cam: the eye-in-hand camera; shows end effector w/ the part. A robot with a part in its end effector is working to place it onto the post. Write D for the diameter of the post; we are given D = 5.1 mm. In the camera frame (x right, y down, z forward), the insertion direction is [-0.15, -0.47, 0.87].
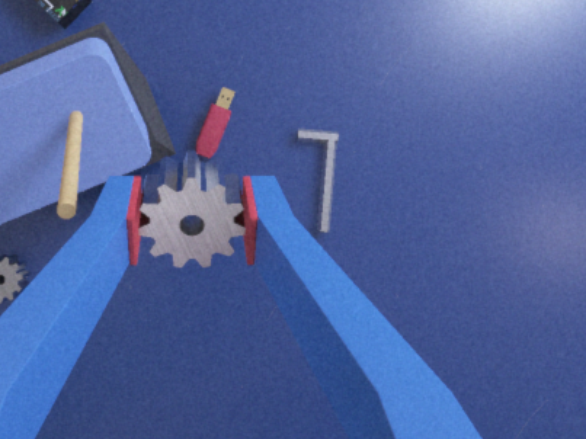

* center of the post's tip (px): [66, 211]
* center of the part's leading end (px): [191, 194]
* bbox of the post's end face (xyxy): [57, 203, 75, 218]
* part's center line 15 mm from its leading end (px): [191, 225]
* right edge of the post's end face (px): [75, 210]
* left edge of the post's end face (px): [57, 212]
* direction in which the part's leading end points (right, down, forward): [0.00, -0.48, 0.88]
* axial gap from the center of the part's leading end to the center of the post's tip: 2 mm
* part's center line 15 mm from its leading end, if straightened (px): [200, 224]
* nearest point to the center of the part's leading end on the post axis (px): [66, 215]
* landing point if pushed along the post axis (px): [190, 190]
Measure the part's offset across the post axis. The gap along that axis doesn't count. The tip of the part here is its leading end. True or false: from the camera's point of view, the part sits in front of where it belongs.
True
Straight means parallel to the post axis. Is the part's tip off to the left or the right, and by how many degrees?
The right, 8°
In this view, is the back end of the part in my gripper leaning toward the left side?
Yes
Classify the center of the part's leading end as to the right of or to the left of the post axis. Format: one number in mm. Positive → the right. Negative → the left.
35
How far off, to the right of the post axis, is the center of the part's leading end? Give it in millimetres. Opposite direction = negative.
35
